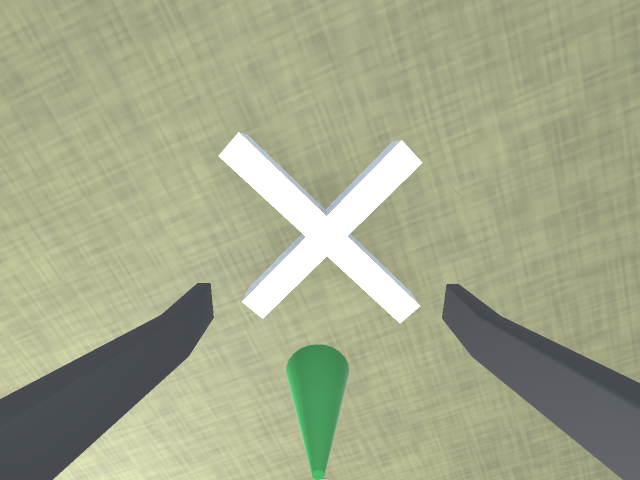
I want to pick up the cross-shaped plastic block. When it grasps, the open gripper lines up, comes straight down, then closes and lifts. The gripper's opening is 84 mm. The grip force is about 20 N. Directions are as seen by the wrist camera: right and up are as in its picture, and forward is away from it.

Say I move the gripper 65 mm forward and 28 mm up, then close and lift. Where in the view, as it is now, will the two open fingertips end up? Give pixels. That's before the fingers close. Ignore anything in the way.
(252, 229) and (397, 231)

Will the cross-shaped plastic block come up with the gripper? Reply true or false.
true

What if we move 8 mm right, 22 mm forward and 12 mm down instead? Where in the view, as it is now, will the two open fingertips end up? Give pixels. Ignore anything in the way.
(248, 319) and (441, 319)

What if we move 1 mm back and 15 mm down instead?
(211, 344) and (445, 345)
